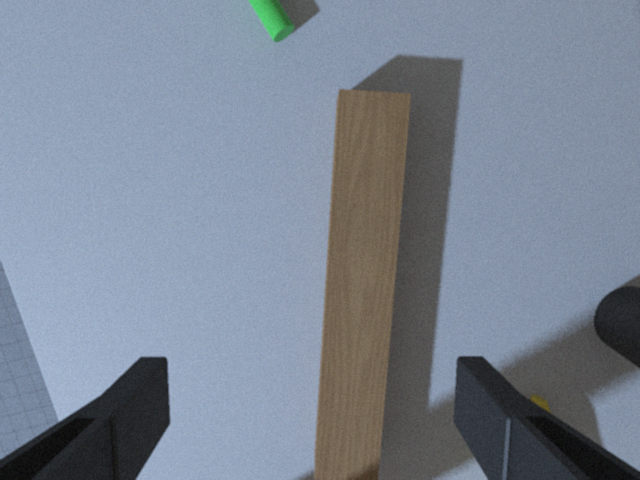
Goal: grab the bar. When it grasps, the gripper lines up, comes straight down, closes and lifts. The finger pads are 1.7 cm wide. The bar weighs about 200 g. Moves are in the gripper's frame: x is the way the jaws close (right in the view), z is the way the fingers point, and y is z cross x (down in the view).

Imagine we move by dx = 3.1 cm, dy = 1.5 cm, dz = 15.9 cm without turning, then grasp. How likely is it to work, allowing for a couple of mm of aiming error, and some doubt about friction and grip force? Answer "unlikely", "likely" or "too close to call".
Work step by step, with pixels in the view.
Open fingertips: [300, 293] and [415, 294]
Their height above the table: 1.7 cm
Way in: clear.
The fingers overlap it by 1.3 cm from their tips.
Width at the pads: 4.4 cm
Once gripped, the pads press on it head-on.
Weight: about 200 g
Center of mass: [357, 292], 0.0 cm horizontally from the middle of where it's gripped
The pads can hold that.
Answer: likely
